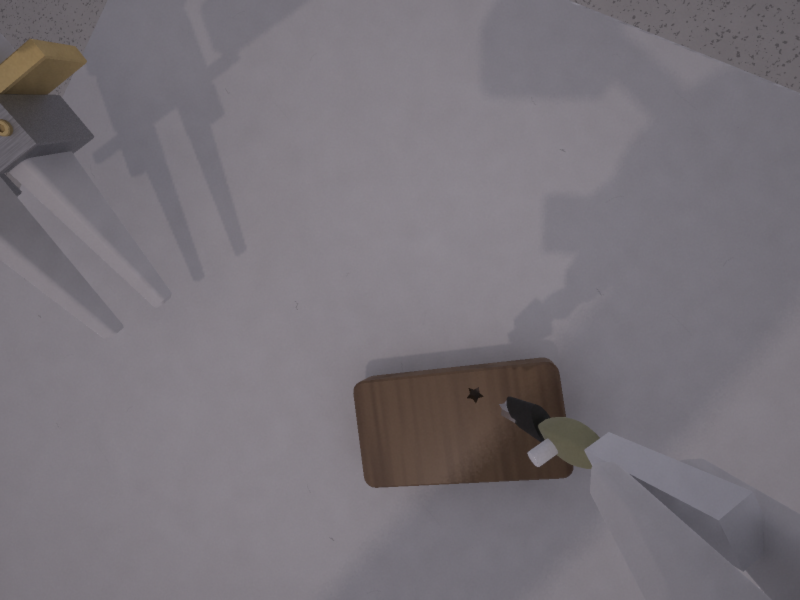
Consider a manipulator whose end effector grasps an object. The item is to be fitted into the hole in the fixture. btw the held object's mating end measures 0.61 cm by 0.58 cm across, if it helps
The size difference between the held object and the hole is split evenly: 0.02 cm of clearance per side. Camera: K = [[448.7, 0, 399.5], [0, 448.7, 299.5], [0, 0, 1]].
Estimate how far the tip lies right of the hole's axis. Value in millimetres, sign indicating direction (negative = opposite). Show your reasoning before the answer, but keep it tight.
Tip at [506, 407], hole at [474, 394]
Gap along the axis ≈ 26.6 mm
Pushed straight in, it lands at [506, 393]
Its miss has a component of 31.3 px right
Scale that way ≈ 2.53 px/mm
Offset = 31.3 / 2.53 = 12.4 mm
Final answer: 12.4

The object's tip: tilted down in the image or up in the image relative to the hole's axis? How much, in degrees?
up, 1°

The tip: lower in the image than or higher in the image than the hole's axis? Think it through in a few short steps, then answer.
Tip at [506, 407], hole at [474, 394]
Gap along the axis ≈ 26.6 mm
Pushed straight in, it lands at [506, 393]
Its miss has a component of 2.5 px up in the image
Scale that way ≈ 2.49 px/mm
Offset = 2.5 / 2.49 = 1.0 mm
Final answer: higher

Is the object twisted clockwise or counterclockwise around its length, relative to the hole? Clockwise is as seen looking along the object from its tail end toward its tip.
counterclockwise

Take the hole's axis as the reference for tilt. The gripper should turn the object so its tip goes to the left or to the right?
So the tip goes to the right.
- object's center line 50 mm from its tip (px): [605, 458]
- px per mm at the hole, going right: 2.5
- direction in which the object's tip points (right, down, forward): [-0.23, 0.00, 0.97]
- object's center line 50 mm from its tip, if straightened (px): [507, 453]
